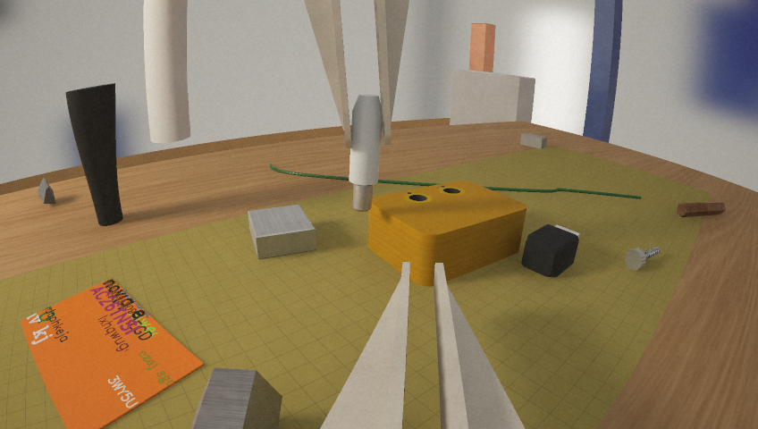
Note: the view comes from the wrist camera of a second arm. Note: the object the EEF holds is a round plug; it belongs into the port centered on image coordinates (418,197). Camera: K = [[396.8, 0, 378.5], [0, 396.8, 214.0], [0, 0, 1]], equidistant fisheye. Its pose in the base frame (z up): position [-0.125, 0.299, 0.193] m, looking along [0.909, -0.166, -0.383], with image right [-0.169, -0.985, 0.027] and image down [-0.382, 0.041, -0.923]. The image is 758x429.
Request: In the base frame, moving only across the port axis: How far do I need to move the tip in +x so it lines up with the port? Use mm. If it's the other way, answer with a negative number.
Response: 18

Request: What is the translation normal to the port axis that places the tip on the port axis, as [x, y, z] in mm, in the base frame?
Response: [18.2, -31.8, 0.0]

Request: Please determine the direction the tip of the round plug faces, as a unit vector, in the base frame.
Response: [0.00, 0.04, -1.00]

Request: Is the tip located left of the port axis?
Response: yes

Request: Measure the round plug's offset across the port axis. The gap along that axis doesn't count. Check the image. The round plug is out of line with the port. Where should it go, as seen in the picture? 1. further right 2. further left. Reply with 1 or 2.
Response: 1

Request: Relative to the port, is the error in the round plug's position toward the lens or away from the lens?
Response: Toward the lens

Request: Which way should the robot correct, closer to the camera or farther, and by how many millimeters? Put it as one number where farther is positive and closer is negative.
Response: +25 mm

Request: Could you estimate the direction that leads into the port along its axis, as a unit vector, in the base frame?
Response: [0.00, 0.00, -1.00]
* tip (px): (362, 209)
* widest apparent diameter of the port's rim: 18 px
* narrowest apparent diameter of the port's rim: 6 px
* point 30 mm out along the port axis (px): (421, 141)
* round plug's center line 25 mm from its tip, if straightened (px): (362, 156)
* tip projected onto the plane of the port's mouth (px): (361, 213)
